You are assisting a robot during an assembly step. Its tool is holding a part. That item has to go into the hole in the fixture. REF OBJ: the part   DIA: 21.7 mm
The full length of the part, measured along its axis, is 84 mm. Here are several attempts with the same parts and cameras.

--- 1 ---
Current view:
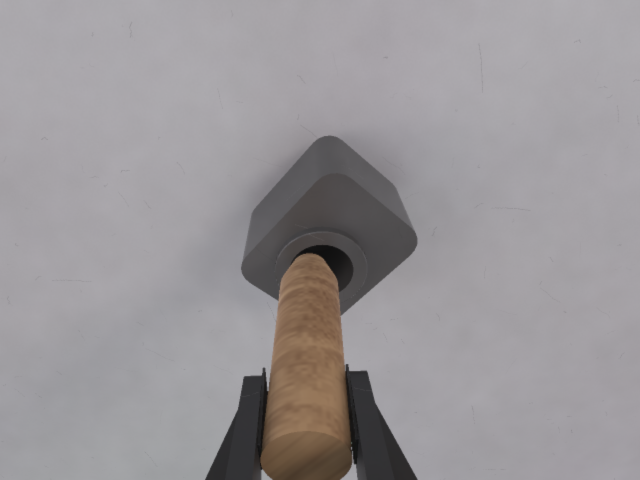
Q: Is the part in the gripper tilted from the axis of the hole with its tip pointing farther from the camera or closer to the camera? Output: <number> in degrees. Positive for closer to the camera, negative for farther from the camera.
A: -2
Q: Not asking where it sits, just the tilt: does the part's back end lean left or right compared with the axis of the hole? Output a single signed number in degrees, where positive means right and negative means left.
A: -1
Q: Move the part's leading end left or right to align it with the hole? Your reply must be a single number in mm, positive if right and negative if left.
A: 4.7
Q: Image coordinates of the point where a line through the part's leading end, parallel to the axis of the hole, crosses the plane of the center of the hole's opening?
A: (309, 266)
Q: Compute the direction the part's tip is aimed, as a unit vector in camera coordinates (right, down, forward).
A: [-0.01, -0.49, 0.87]

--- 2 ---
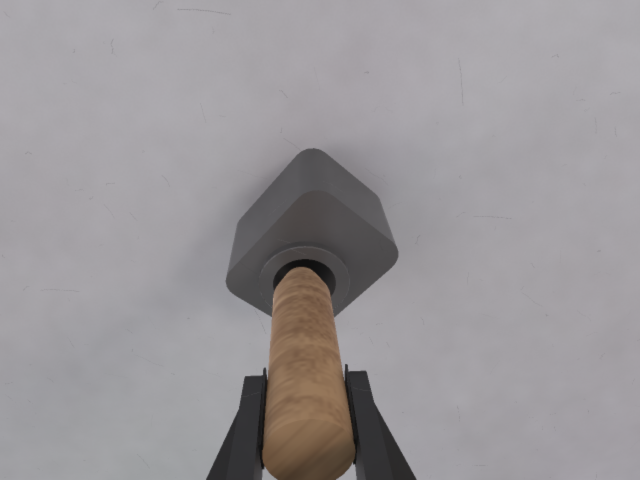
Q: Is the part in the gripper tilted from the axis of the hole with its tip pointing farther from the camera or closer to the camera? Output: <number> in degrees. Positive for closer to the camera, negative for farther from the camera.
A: -10
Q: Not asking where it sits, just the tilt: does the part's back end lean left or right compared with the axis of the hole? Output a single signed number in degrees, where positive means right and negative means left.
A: 1
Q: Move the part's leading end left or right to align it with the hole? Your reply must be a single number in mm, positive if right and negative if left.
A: 1.4
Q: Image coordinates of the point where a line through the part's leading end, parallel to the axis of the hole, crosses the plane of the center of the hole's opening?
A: (301, 278)
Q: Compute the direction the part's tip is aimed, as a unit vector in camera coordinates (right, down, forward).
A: [-0.06, -0.39, 0.92]

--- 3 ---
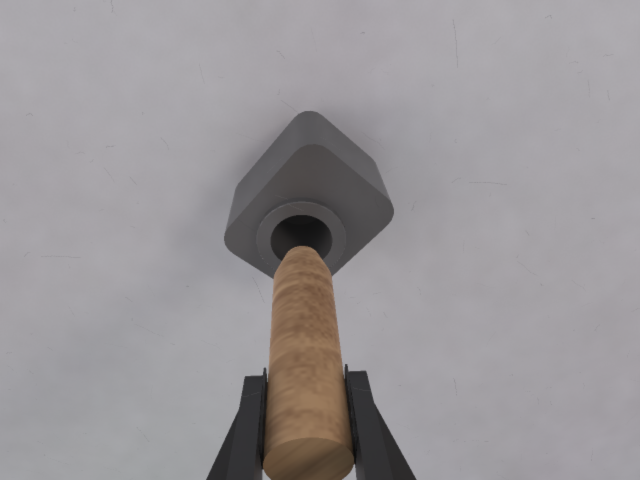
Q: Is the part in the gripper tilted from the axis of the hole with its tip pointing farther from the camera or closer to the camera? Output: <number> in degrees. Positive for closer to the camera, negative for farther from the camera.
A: 0
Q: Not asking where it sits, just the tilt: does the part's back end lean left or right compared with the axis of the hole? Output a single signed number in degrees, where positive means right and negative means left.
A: 0
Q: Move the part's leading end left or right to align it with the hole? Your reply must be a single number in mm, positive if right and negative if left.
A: 0.0
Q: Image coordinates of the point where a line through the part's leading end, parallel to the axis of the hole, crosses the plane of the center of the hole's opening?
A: (301, 241)
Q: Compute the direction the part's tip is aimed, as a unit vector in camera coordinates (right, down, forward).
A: [-0.05, -0.54, 0.84]

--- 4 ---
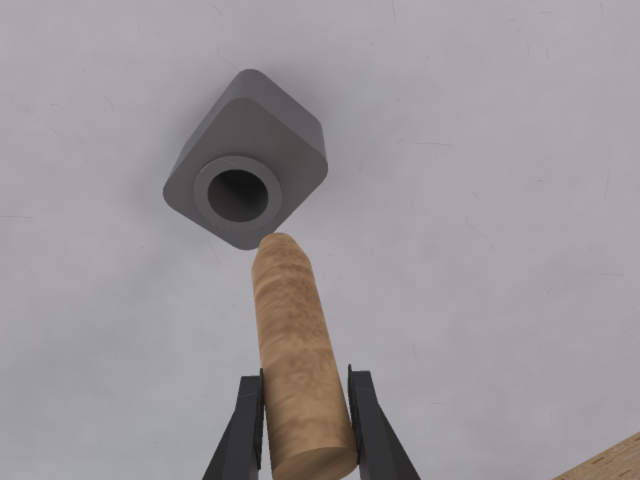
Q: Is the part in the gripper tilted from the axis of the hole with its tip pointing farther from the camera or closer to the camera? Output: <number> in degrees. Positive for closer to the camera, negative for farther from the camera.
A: 4
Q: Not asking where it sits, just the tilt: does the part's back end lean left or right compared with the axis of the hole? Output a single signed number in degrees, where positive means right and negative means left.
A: 8
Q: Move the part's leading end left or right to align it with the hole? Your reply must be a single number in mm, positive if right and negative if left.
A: -18.0
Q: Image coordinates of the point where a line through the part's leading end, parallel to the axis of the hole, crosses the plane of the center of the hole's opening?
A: (279, 206)
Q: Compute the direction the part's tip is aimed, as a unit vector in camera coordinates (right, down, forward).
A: [-0.19, -0.63, 0.75]

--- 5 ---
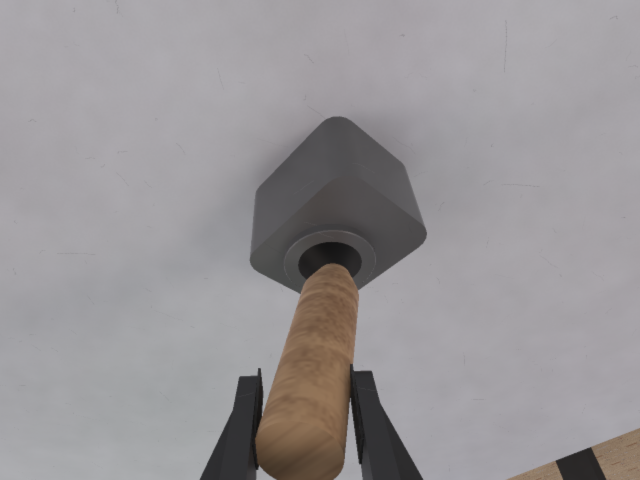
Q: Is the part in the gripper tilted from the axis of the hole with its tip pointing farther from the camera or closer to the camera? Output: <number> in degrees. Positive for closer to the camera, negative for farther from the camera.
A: -20
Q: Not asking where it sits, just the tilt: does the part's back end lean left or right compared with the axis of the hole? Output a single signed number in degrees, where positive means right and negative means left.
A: -9
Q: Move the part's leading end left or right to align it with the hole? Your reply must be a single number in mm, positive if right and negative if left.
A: -0.9
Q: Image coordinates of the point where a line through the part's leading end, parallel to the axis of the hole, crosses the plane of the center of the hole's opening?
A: (332, 268)
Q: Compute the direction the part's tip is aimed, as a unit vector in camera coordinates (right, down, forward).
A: [0.13, -0.42, 0.90]

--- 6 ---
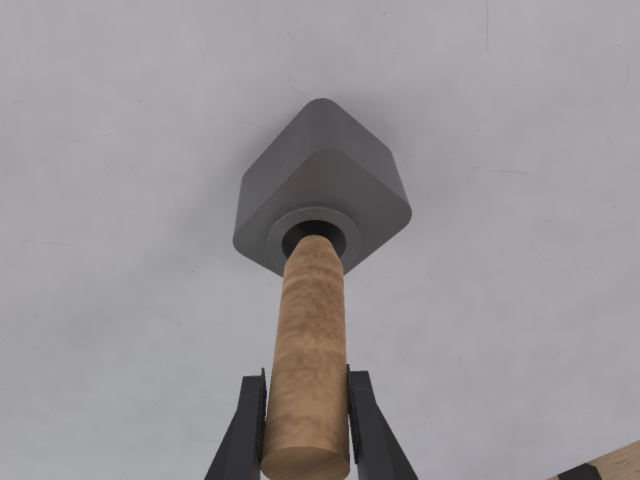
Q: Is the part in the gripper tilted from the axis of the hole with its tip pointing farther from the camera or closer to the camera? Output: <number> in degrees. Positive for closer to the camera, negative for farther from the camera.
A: -3
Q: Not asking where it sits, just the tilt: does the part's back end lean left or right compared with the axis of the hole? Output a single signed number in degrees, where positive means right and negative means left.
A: -4
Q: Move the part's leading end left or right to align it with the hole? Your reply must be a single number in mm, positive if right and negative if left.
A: -0.2
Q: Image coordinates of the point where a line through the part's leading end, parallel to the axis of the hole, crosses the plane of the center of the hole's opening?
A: (314, 240)
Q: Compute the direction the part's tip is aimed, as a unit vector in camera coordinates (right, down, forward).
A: [0.02, -0.62, 0.79]
